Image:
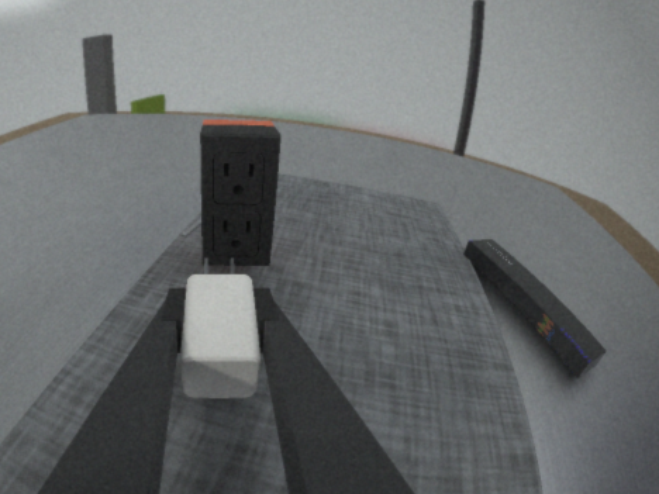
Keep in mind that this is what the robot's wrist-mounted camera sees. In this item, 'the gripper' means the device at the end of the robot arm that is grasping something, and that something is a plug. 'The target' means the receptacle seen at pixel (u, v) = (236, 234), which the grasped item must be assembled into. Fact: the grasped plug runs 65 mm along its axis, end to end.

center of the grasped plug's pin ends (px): (219, 270)
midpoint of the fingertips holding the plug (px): (219, 303)
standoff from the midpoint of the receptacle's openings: 0.024 m
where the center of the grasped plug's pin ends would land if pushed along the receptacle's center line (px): (219, 246)
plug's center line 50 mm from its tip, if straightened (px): (217, 342)
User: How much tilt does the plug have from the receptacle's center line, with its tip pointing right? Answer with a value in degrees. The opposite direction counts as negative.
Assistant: -1
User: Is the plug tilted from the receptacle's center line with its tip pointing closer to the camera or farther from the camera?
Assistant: closer
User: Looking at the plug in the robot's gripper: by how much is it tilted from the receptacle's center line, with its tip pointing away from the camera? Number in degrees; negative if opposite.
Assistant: -5
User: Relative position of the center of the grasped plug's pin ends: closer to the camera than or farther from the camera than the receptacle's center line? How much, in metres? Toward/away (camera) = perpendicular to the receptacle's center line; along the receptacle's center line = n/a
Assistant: farther, 0.007 m
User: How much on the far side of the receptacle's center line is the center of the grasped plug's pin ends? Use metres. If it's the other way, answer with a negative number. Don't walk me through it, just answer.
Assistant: +0.007
